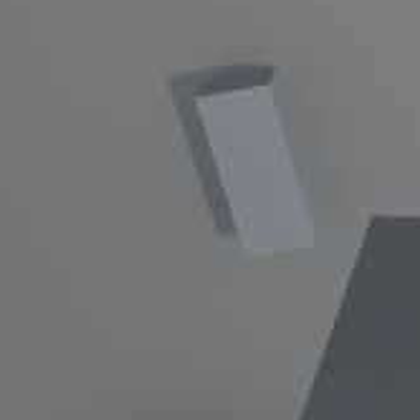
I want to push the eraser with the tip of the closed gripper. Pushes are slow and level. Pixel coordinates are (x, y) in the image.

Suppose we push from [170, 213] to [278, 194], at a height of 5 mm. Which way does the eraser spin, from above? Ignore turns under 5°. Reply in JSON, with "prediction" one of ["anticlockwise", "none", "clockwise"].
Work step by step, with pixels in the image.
In the image, it goes mostly right.
The center of mass is at [260, 163].
The push's line passes below the center of mass.
Pushing right, below the center of mass, turns it counterclockwise.
Answer: {"prediction": "anticlockwise"}
